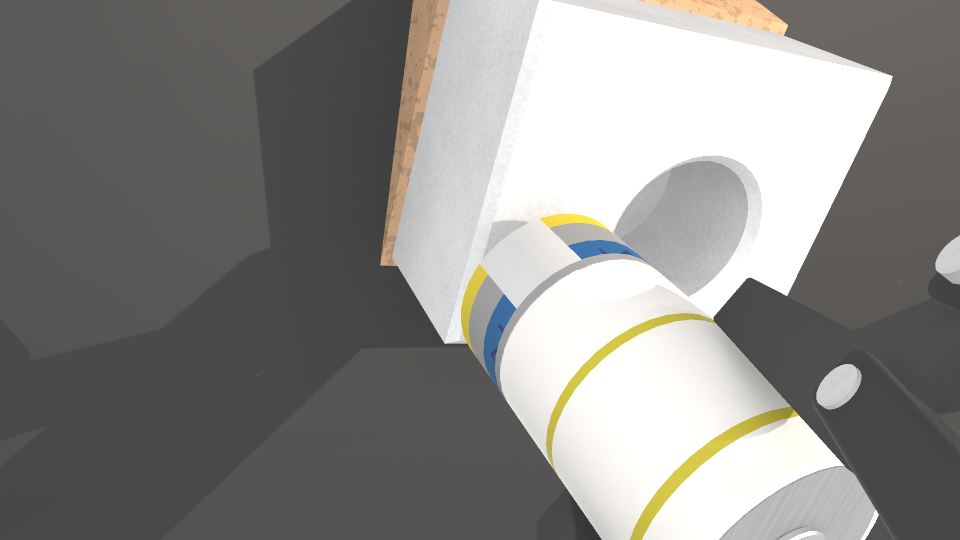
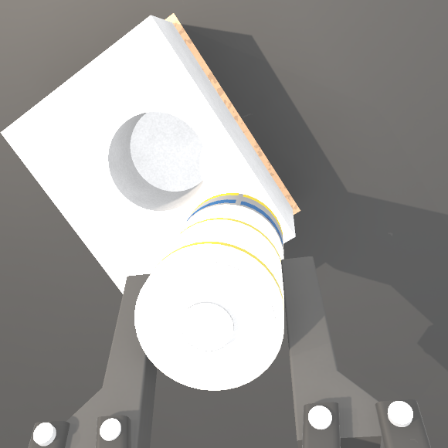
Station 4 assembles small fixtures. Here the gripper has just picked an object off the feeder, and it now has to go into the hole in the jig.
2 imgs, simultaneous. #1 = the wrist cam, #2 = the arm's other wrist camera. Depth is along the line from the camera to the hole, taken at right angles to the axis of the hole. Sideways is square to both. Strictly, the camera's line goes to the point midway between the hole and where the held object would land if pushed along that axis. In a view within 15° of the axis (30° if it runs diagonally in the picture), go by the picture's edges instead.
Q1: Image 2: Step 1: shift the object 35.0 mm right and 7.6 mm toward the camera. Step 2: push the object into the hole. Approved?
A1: No. That move goes the wrong way. Shift the object 35.0 mm left and 7.6 mm toward the camera. Then guide it straight in.
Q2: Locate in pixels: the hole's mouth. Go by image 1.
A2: (685, 241)
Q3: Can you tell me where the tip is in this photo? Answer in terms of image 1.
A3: (543, 294)
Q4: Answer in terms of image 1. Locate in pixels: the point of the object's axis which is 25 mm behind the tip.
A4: (619, 378)
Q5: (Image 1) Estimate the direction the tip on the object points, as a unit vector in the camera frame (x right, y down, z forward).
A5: [-0.41, -0.50, 0.76]
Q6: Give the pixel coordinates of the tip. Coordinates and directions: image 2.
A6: (232, 241)
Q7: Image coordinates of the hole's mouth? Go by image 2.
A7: (155, 164)
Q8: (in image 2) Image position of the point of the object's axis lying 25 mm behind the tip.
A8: (225, 268)
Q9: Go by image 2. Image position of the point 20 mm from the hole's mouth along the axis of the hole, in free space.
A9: (140, 176)
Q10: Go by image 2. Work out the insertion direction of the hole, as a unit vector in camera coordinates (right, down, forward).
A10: [0.12, -0.32, 0.94]
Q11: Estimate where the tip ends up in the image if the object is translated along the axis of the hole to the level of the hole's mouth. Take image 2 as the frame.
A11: (234, 234)
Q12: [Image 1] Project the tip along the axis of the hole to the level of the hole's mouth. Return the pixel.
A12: (526, 274)
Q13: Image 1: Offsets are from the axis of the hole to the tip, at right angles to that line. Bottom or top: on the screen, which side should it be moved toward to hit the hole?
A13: top
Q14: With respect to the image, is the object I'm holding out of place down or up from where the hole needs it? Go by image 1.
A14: down
